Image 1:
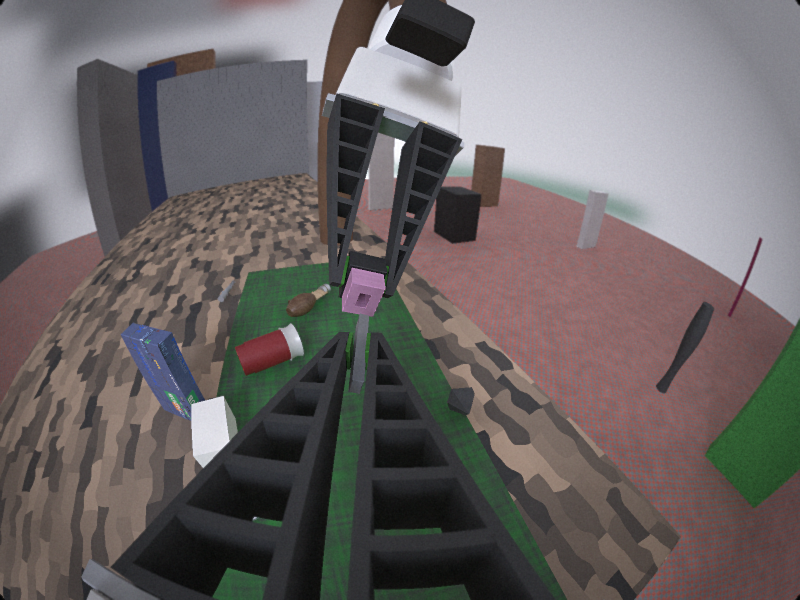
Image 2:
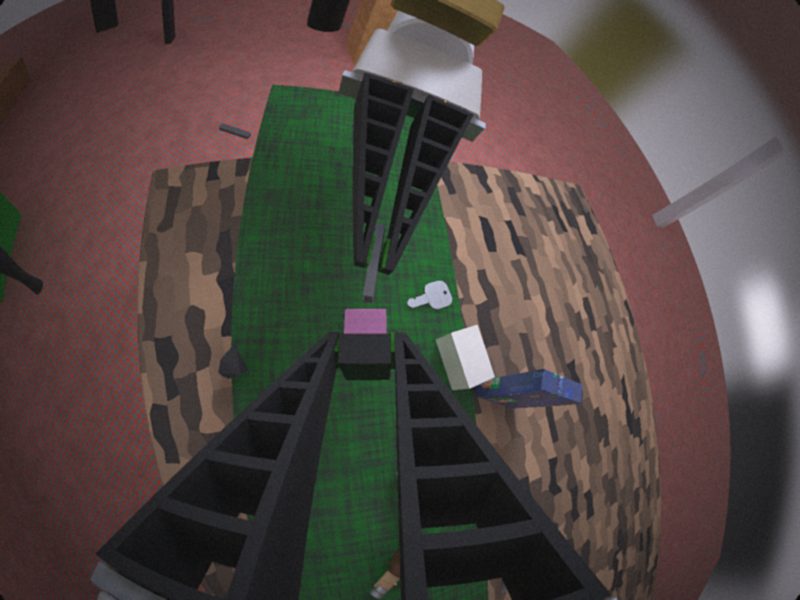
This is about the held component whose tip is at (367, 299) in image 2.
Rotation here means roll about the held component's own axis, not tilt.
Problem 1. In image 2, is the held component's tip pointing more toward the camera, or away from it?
toward
